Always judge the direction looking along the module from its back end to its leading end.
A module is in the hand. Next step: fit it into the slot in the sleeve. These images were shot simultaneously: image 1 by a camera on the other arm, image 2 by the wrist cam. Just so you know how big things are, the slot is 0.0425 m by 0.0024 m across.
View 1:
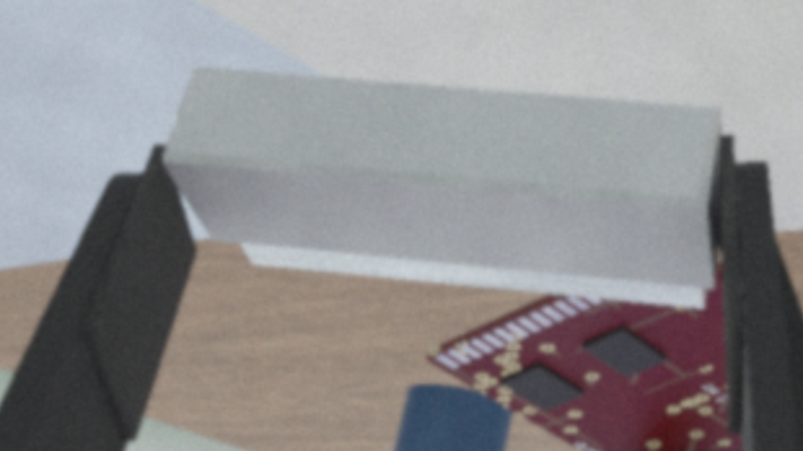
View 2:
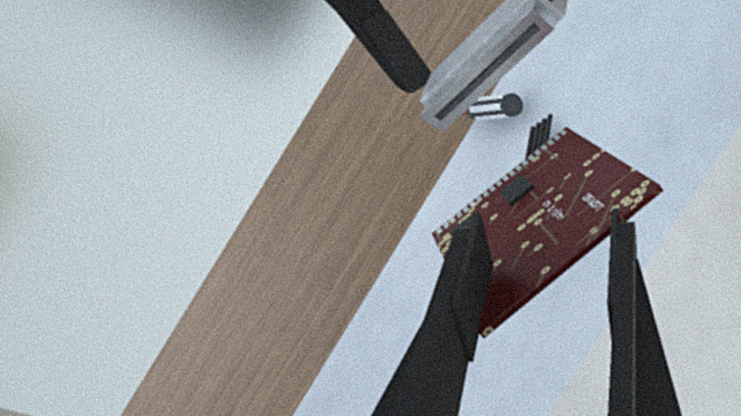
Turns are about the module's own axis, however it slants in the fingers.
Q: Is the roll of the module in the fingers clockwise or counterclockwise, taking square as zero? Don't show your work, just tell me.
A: Counterclockwise
